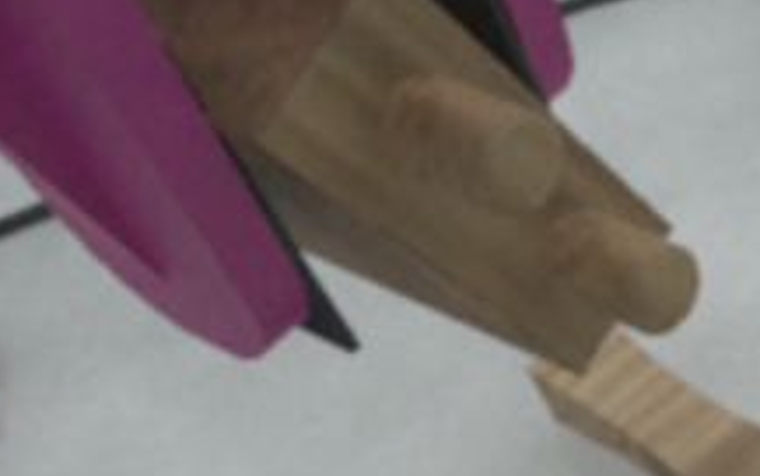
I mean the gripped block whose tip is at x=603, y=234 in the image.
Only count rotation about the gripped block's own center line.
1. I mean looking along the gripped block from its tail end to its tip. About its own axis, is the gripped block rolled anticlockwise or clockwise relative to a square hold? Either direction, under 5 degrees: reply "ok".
clockwise
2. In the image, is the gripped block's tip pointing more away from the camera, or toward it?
toward
